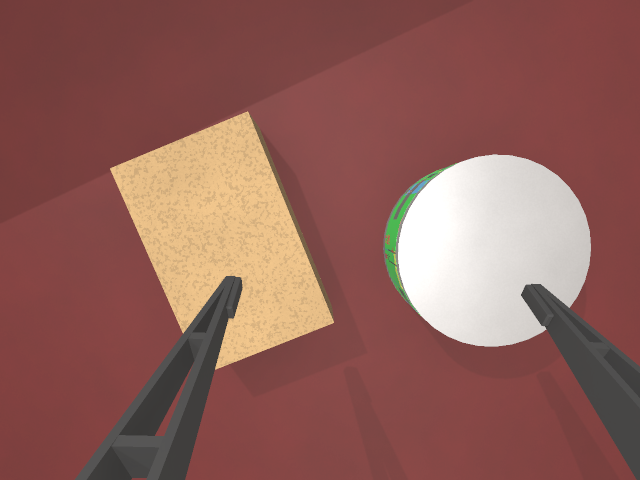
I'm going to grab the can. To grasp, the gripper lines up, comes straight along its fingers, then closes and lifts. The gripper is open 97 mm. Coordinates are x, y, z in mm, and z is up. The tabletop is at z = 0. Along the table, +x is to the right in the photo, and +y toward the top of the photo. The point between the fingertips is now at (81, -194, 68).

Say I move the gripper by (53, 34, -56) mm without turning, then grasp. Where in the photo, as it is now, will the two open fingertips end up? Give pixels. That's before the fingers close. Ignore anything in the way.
(372, 192) and (565, 197)

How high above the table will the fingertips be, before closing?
12 mm

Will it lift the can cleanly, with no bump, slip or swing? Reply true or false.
true

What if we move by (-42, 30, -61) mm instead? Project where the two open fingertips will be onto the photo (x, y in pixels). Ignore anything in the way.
(186, 201) and (375, 206)

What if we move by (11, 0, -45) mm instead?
(287, 263) and (491, 268)

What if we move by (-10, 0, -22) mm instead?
(228, 271) and (466, 277)
